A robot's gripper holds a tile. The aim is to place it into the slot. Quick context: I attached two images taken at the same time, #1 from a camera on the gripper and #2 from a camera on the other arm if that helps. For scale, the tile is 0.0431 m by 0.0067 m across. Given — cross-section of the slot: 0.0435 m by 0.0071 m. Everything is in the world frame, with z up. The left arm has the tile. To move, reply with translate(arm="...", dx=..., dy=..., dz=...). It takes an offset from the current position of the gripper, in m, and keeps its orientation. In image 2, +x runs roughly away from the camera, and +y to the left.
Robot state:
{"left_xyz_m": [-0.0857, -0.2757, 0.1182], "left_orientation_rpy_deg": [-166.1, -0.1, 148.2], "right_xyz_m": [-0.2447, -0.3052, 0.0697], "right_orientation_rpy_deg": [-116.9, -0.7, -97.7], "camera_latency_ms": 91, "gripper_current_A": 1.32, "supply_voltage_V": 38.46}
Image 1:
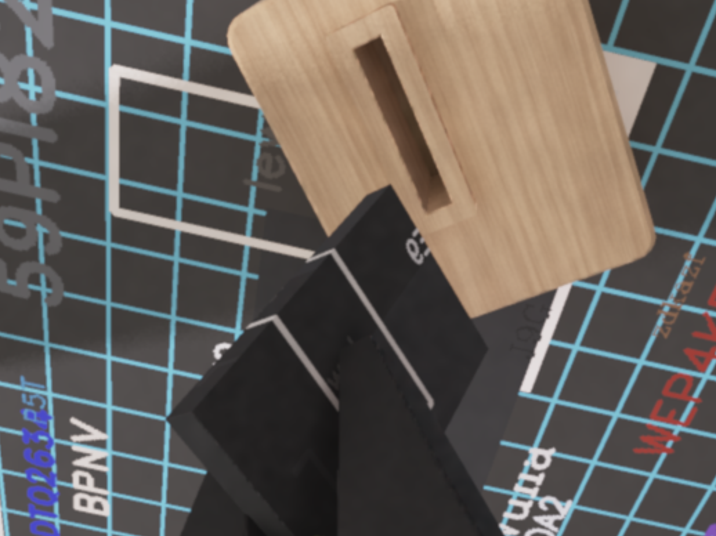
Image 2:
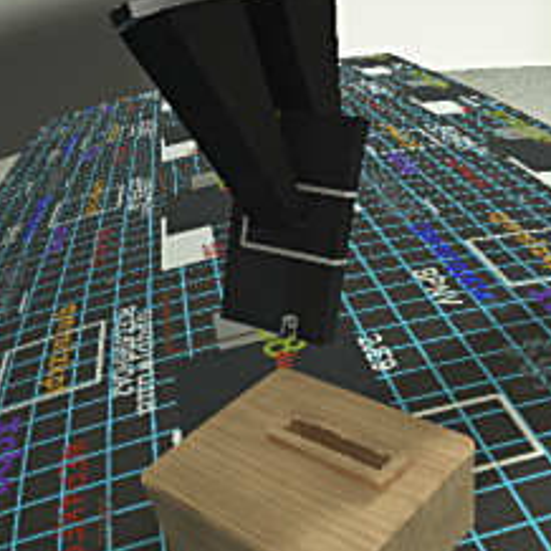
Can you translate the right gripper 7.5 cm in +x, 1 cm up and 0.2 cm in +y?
translate(arm="right", dx=0.0750, dy=0.0020, dz=0.0100)
